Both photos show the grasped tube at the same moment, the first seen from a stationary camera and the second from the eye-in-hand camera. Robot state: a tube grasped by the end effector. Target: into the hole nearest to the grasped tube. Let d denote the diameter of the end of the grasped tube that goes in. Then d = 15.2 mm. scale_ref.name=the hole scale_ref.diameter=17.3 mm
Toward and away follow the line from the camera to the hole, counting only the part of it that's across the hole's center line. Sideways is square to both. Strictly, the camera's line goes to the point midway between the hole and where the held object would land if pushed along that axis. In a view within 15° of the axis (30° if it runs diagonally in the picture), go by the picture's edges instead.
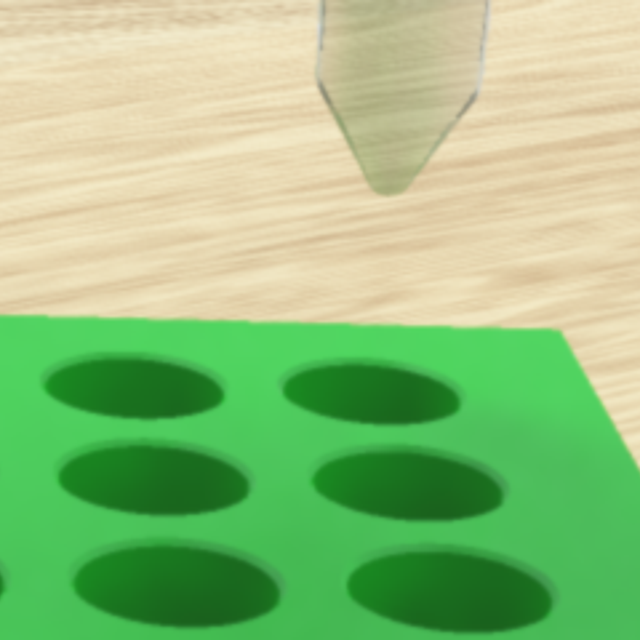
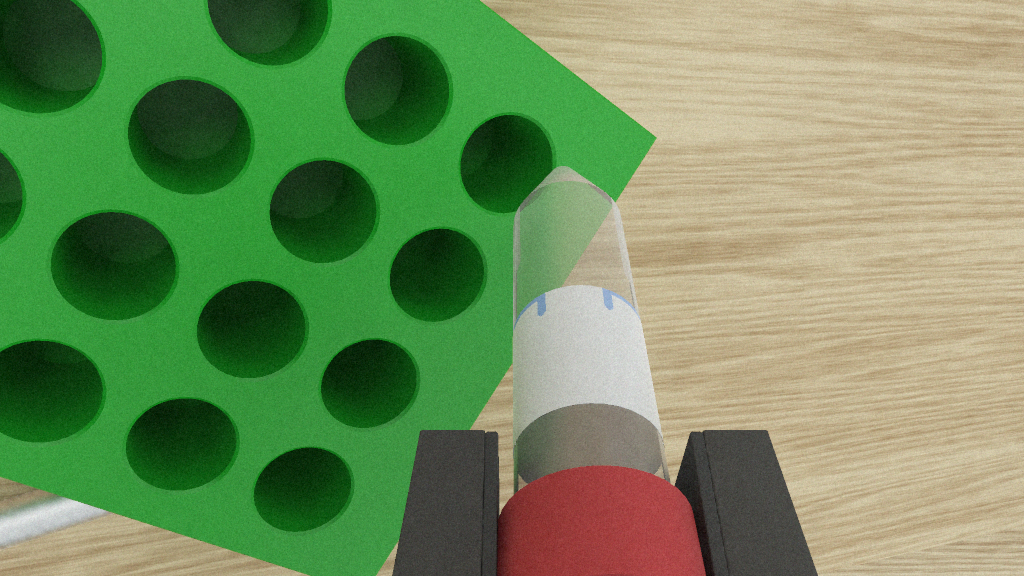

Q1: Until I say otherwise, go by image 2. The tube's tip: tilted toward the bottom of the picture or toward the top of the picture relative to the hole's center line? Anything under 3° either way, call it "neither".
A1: Up

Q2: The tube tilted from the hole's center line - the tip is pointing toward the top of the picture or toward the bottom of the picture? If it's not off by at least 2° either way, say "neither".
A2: Up

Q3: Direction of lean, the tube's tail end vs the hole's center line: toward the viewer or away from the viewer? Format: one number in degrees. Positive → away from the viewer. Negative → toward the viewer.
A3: -10

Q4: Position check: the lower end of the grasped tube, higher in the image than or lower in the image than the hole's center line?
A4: Higher

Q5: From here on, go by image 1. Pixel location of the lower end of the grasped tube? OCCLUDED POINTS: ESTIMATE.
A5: (388,182)

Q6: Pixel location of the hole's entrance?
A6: (372,390)

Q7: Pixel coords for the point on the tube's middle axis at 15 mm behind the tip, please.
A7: (399,62)

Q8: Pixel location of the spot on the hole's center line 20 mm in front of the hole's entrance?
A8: (392,189)

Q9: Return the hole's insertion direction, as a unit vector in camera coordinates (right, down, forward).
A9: [-0.05, 0.88, 0.47]

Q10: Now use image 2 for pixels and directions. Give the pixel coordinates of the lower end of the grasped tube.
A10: (562,176)

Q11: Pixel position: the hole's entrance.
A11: (508,165)

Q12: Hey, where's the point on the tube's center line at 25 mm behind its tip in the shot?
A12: (571,277)

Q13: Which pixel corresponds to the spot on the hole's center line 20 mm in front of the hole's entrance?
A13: (554,188)

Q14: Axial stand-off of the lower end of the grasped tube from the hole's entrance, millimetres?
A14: 20.1 mm

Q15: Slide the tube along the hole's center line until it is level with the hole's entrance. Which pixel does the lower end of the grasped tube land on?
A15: (515,154)

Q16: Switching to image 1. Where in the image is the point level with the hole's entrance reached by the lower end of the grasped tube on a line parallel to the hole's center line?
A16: (368,382)

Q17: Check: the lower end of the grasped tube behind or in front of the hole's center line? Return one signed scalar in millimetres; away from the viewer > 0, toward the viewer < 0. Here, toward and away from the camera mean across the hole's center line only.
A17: 2.1

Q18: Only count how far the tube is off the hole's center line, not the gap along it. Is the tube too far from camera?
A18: Yes
